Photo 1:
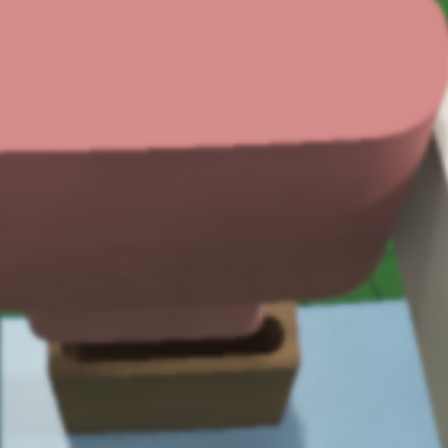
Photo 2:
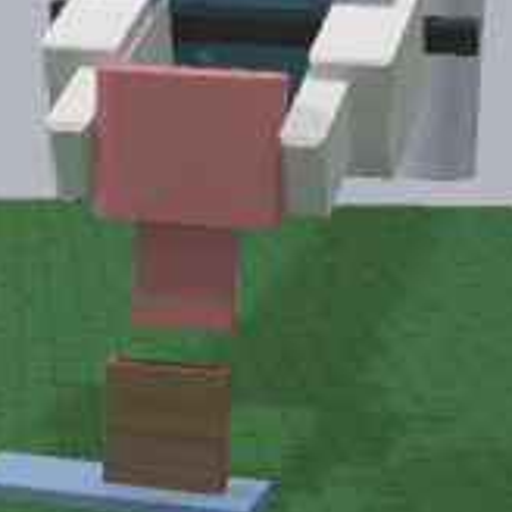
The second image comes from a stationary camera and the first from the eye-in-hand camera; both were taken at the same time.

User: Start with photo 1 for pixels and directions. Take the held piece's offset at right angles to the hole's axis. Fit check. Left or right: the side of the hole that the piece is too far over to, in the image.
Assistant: Left
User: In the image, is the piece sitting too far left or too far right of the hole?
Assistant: Left
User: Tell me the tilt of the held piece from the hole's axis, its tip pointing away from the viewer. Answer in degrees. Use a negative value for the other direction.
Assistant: 0
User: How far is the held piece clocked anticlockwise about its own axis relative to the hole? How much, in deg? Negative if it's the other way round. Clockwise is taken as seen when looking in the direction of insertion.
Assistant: 0
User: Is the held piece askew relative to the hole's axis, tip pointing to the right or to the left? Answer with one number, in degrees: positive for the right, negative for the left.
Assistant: 0
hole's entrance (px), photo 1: (172, 339)
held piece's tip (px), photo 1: (145, 322)
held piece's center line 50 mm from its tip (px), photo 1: (138, 147)
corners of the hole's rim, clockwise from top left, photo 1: (60, 321), (282, 313), (285, 354), (61, 363)
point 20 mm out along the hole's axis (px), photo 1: (173, 288)
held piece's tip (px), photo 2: (183, 327)
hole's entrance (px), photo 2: (168, 364)
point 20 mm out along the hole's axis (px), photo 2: (170, 288)
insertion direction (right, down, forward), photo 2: [-0.02, 0.98, 0.18]
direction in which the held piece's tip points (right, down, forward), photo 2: [-0.02, 0.98, 0.18]
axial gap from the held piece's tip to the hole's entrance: 10 mm
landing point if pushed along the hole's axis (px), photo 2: (182, 364)
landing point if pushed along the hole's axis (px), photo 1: (146, 346)
